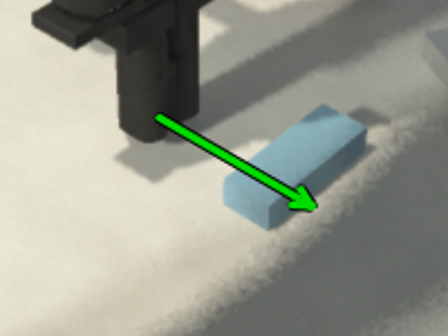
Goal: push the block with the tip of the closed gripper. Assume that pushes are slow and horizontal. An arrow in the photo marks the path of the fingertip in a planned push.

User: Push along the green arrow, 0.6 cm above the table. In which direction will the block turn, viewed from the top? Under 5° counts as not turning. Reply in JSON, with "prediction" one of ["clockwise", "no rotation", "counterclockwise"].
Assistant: {"prediction": "counterclockwise"}
